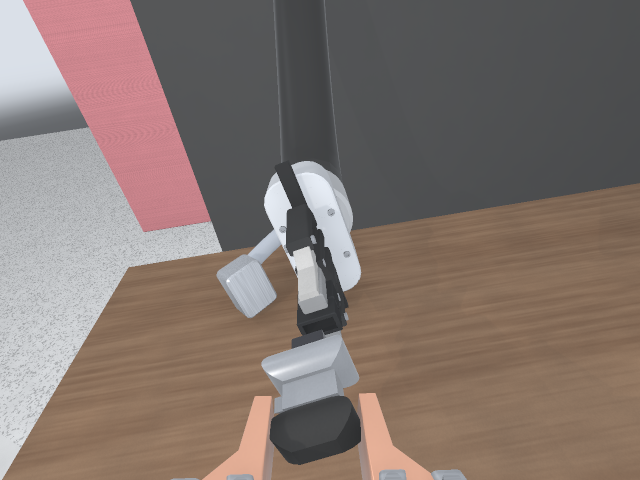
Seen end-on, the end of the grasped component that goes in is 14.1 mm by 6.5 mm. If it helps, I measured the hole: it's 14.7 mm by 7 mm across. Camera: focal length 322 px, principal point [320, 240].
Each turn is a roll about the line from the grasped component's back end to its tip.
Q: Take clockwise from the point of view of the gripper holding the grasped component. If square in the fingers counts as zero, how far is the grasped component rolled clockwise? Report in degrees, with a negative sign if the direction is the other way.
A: -19.2

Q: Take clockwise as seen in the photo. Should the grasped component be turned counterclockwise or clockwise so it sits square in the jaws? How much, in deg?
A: 19.2° clockwise

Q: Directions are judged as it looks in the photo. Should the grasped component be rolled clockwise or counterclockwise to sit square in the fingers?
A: clockwise

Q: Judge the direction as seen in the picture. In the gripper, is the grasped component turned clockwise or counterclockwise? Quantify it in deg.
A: 19.2° counterclockwise
